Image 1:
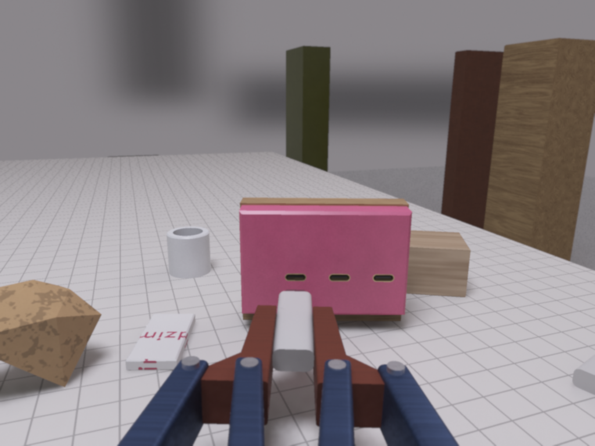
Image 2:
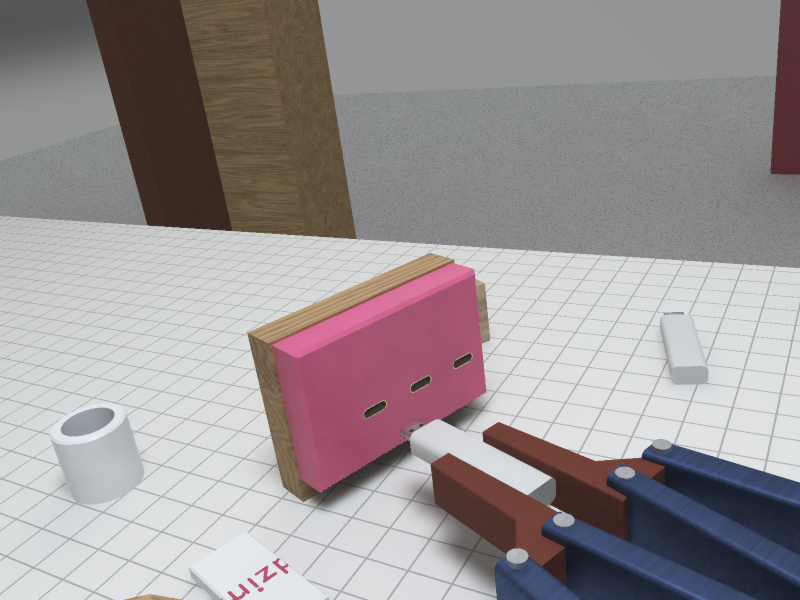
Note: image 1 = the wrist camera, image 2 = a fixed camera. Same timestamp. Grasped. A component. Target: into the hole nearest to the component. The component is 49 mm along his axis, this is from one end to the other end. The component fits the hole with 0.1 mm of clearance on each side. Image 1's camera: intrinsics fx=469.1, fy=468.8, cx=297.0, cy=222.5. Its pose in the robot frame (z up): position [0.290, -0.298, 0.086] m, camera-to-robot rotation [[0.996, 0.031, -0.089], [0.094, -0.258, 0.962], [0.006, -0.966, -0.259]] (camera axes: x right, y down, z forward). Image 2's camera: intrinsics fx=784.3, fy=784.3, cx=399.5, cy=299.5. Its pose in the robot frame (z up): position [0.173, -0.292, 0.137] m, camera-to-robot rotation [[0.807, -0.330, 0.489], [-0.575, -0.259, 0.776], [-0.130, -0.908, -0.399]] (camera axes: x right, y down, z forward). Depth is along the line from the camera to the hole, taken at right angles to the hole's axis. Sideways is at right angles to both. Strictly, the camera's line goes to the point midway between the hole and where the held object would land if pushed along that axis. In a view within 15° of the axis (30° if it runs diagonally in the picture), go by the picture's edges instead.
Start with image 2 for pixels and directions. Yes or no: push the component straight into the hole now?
Yes. It's lined up and straight, so guide it straight in.
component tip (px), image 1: [295, 292]
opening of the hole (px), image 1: [295, 277]
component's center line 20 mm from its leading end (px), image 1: [294, 315]
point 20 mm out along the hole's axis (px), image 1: [295, 296]
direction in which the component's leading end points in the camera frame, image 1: [0.01, -0.27, 0.96]
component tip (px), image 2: [409, 427]
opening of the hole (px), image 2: [375, 409]
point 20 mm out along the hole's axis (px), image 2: [418, 432]
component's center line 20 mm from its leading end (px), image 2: [457, 453]
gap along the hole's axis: 16 mm
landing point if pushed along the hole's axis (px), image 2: [375, 409]
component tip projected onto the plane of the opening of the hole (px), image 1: [295, 277]
